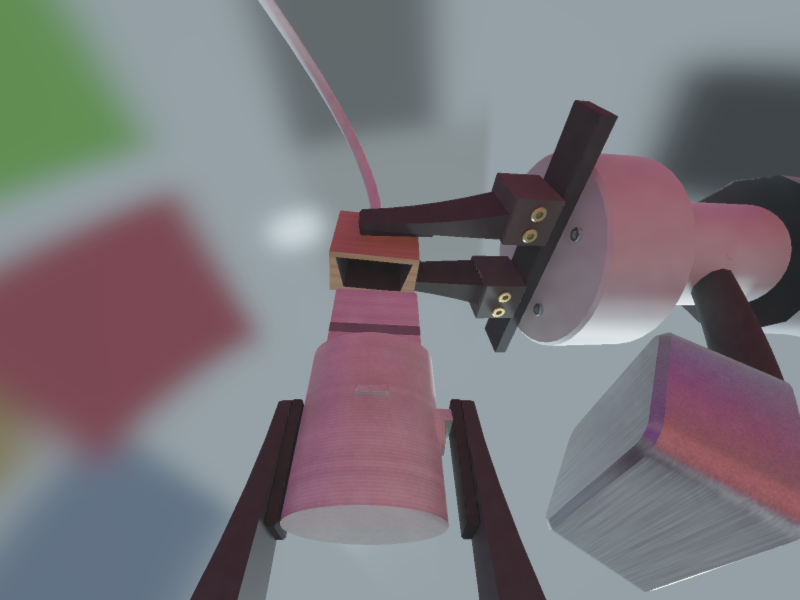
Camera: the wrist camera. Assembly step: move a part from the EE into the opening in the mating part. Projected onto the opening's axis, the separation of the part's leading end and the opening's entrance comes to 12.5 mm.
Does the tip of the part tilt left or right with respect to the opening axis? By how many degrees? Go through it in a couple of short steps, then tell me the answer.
Tip at (376, 303)
50 mm back along its center line: (368, 466)
If it were straight, that would be at (362, 466)
The difference has a component of 5.7 px right
At about 4.91 px/mm, that's 5.7 / 4.91 = 1.2 mm
Its rear end leans asin(1.2 / 50) = 1° that way, so its tip points left
Answer: 1 degree left
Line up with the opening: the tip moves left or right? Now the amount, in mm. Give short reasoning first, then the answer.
Tip at (376, 303), opening at (373, 275)
Gap along the axis ≈ 12.5 mm
Pushed straight in, it lands at (378, 278)
Its miss has a component of 5.5 px right
Scale that way ≈ 3.03 px/mm
Offset = 5.5 / 3.03 = 1.8 mm
Answer: 1.8 mm left
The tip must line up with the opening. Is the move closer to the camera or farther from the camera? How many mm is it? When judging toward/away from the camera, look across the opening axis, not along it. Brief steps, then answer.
Tip at (376, 303), opening at (373, 275)
Gap along the axis ≈ 12.5 mm
Pushed straight in, it lands at (378, 278)
Its miss has a component of 2.2 px farther from the camera
Scale that way ≈ 2.4 px/mm
Offset = 2.2 / 2.4 = 0.9 mm
Answer: 0.9 mm closer
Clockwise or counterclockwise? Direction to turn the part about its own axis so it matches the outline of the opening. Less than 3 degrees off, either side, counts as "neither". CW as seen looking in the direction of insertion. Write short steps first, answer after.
Across its tip, its midline runs from (340, 301) to (411, 305)
Matched to the opening, that would run from (340, 300) to (411, 306)
So it's rolled about 2° counterclockwise
Answer: neither
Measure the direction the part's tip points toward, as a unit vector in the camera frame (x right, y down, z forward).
[-0.01, -0.67, 0.74]
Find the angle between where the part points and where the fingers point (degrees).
0
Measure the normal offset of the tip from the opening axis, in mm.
2.0
